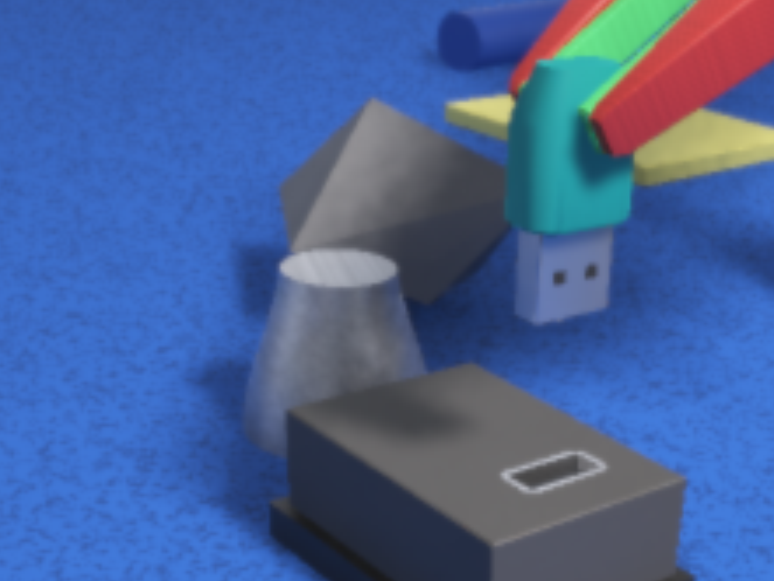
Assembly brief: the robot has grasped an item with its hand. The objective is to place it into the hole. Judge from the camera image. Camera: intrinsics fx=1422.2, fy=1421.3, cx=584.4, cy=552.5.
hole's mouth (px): [554, 471]
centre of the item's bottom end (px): [561, 312]
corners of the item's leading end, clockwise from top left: [513, 315], [584, 299], [607, 309], [535, 326]
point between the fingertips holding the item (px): [560, 122]
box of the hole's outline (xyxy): [506, 453, 602, 490]
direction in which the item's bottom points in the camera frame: [-0.07, 0.87, 0.49]
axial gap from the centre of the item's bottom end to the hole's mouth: 23.5 mm
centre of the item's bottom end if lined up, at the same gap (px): [566, 308]
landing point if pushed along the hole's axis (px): [549, 475]
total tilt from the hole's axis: 0°
